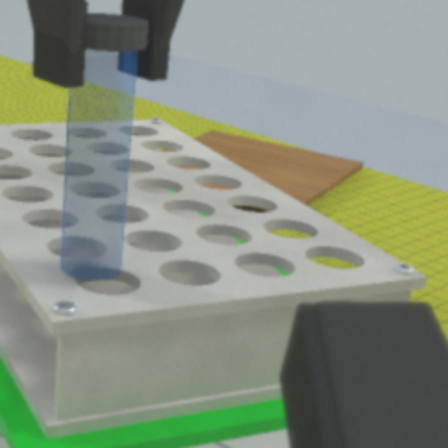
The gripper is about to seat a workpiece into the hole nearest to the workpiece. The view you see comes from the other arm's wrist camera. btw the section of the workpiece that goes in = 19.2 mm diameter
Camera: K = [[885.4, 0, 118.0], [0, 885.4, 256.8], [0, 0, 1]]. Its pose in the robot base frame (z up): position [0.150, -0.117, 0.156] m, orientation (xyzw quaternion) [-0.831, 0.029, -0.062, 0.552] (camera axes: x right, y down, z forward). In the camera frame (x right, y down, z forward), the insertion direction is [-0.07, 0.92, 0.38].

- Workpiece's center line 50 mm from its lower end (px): [100, 114]

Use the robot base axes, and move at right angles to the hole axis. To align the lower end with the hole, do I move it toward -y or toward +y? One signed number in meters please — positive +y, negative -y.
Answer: -0.005

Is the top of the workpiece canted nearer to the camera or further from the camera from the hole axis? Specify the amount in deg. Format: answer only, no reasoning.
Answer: 0°
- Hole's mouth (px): [108, 281]

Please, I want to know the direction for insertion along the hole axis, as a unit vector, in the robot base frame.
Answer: [0.00, 0.00, -1.00]

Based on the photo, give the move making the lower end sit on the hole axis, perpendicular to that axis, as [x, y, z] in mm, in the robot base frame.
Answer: [5.1, -5.1, 0.0]
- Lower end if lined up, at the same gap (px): [108, 277]

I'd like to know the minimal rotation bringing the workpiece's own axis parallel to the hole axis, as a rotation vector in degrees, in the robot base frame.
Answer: [0, 0, 0]
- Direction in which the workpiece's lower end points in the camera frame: [-0.07, 0.92, 0.38]
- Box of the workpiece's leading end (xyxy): [63, 259, 118, 281]
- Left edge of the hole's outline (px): [75, 278]

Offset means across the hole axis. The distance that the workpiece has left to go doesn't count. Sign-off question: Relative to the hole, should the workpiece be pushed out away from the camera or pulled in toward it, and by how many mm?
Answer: In toward the camera, 4 mm
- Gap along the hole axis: 0.001 m
